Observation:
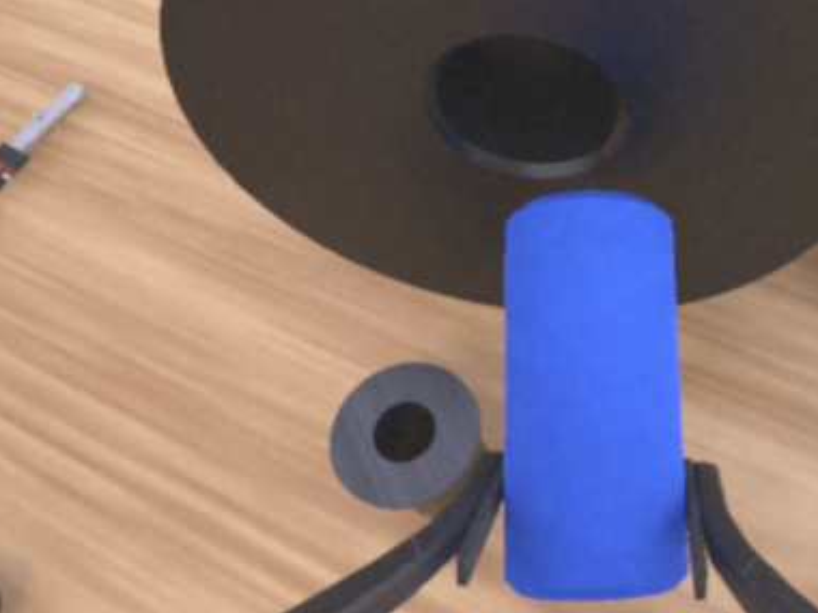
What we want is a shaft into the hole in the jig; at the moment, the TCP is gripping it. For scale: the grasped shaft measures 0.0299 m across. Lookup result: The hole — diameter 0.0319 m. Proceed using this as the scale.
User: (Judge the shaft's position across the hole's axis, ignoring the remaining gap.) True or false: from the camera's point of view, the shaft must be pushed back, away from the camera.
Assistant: False
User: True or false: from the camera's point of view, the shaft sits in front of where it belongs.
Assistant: False
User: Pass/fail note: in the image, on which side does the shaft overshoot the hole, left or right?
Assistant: Right
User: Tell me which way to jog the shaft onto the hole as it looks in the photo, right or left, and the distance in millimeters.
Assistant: Left, 13.1 millimeters
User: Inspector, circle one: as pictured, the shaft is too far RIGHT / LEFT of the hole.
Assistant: Right
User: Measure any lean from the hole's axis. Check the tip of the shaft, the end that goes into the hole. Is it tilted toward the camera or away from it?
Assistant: Toward the camera
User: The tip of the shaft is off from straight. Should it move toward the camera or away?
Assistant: away
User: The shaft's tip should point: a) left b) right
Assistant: b
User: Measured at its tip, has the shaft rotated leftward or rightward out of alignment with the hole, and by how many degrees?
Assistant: Leftward, 7°
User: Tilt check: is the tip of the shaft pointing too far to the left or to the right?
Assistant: left
